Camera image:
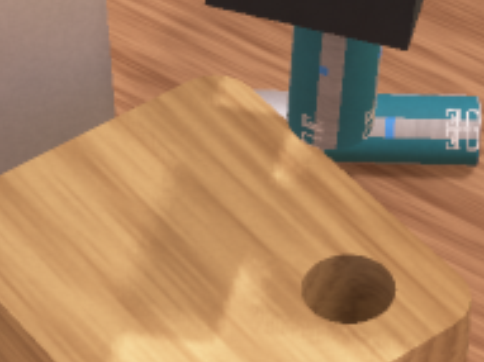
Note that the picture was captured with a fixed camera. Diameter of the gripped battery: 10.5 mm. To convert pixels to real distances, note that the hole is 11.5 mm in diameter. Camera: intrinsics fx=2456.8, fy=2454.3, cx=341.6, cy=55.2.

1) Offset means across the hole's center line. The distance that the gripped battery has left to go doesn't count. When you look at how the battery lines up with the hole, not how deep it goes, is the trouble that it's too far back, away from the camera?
Yes

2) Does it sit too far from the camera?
Yes.

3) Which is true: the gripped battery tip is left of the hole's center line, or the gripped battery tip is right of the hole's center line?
Left

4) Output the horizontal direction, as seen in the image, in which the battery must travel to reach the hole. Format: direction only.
right

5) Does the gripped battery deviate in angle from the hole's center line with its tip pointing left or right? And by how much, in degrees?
Left, 3.6°

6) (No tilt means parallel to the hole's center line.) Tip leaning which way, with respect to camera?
Away from the camera.

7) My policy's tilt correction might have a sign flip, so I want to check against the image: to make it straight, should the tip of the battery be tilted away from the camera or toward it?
The tip should be tilted toward the camera.

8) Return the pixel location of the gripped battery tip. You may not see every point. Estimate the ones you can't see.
[330, 120]

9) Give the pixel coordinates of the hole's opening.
[348, 288]

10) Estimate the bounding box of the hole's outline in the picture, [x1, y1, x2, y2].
[301, 254, 395, 323]

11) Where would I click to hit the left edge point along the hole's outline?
[301, 288]

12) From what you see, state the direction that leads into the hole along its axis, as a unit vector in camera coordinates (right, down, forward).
[0.00, 0.75, 0.66]

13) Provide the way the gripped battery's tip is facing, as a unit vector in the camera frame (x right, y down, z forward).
[-0.07, 0.71, 0.70]

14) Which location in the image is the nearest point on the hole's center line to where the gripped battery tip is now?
[349, 184]

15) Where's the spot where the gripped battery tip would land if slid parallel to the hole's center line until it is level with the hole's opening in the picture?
[330, 223]
